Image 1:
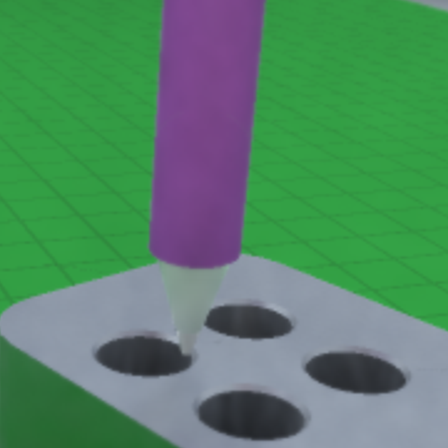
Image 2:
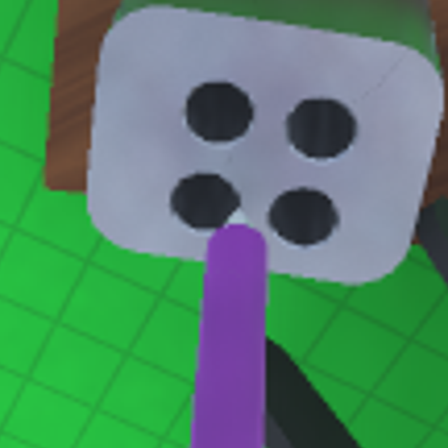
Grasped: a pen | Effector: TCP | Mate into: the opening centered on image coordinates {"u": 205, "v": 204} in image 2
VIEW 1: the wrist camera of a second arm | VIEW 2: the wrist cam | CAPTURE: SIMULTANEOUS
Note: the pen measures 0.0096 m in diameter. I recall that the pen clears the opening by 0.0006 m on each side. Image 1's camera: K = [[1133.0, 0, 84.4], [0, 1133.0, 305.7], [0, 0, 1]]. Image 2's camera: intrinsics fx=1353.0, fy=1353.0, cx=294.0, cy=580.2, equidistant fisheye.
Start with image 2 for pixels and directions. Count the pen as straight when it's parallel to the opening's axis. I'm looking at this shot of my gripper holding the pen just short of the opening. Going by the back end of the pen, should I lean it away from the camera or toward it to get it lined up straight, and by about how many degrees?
Toward the camera, 2°

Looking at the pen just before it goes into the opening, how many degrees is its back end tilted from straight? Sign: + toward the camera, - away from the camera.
-2°

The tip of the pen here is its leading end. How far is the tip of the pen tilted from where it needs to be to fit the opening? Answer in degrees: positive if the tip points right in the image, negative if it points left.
-3°

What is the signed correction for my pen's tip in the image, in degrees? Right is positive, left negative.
3°

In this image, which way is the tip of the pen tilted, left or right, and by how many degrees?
Left, 3 degrees

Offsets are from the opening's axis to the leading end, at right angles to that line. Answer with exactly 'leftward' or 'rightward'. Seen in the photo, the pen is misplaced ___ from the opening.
rightward

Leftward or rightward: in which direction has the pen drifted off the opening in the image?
Rightward

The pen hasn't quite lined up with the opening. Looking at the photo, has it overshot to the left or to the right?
It has overshot to the right.
